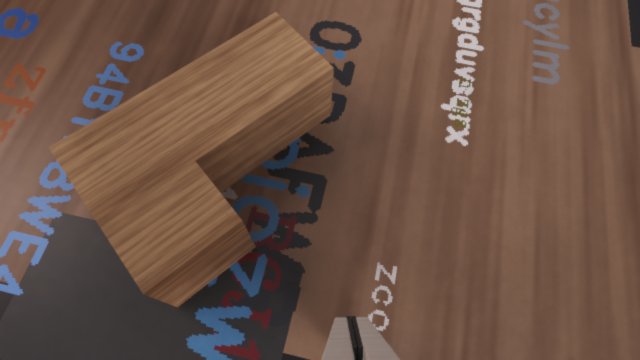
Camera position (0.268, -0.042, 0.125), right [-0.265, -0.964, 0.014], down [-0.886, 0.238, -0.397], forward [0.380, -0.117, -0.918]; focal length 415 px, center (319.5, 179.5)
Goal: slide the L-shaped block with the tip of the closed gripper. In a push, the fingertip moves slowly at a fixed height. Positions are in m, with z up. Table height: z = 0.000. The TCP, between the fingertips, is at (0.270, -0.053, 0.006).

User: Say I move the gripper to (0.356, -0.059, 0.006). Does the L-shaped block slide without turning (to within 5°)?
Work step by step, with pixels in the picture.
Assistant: The push goes from (351, 338) to (296, 76).
In the picture, it goes mostly up.
The center of mass is at (204, 150). Projected to the push's height, it's at (209, 160).
The push's line passes right of the center of mass.
Pushing up, right of the center of mass, turns it counterclockwise.
Answer: No

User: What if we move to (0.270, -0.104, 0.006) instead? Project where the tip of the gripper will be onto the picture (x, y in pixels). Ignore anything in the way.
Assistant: (524, 287)

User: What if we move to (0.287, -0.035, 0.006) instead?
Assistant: (271, 294)

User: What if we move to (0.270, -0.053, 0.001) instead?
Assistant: (349, 339)

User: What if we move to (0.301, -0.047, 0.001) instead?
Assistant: (303, 240)

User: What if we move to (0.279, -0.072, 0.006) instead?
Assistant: (409, 285)

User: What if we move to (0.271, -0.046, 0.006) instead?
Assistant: (326, 339)
